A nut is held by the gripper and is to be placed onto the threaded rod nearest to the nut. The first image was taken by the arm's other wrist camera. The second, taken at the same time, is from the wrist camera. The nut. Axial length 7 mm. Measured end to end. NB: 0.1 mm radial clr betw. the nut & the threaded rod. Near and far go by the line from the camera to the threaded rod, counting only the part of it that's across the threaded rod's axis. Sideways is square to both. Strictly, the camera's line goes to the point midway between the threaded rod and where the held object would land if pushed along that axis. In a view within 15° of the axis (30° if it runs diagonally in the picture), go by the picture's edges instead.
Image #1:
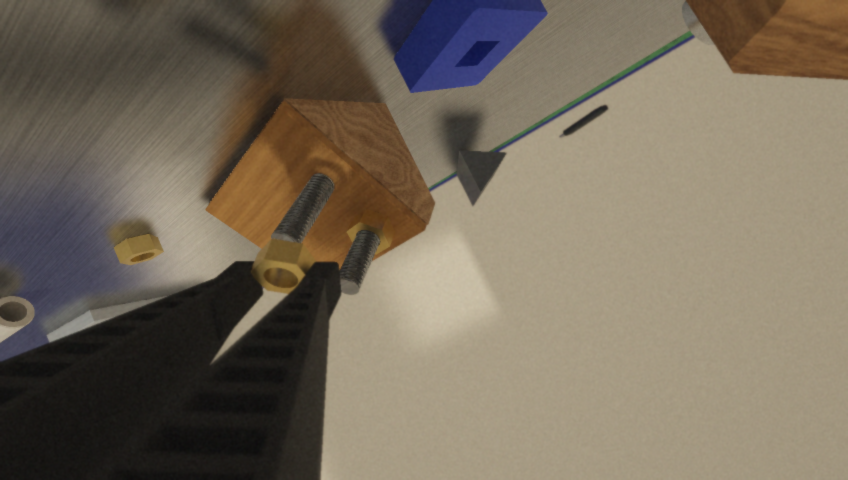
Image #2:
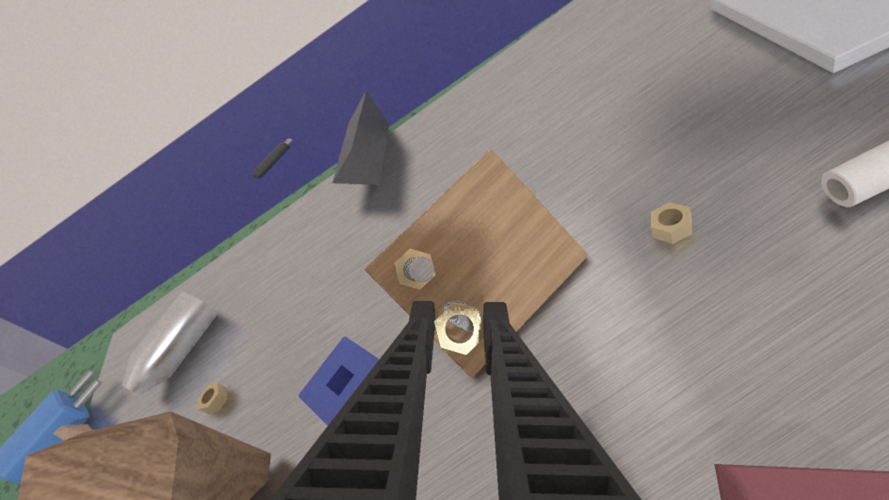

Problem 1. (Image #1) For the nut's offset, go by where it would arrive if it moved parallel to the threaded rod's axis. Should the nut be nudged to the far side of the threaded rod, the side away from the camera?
Yes

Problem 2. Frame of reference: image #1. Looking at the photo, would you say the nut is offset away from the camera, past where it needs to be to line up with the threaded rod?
No
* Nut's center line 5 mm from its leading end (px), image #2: (459, 328)
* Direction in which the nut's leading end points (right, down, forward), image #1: [0.04, -0.73, 0.68]
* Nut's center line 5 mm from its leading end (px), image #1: (283, 272)
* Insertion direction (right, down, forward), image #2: [-0.17, 0.04, 0.98]
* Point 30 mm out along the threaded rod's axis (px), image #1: (219, 342)
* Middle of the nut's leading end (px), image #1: (288, 256)
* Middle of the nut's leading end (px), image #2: (459, 326)

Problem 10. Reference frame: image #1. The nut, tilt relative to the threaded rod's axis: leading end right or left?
Left

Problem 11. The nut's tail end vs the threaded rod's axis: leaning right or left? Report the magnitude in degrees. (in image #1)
Right, 10°
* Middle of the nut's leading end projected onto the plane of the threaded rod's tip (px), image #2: (456, 323)
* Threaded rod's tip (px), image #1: (283, 243)
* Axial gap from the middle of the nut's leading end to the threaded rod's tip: 5.2 mm
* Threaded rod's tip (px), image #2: (470, 319)
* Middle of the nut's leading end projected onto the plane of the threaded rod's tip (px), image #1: (297, 242)
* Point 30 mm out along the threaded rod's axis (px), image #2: (497, 333)

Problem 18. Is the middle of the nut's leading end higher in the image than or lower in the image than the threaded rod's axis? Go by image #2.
Lower

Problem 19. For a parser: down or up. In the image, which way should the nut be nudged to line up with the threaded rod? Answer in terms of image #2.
up

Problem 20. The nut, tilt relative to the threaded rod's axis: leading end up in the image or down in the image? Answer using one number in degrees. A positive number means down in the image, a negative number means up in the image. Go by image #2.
1

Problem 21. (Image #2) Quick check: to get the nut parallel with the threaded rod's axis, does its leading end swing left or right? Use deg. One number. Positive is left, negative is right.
12

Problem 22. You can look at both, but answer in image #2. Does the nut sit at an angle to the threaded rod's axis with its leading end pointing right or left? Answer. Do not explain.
Right

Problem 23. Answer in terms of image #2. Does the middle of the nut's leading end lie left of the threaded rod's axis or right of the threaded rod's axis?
Left
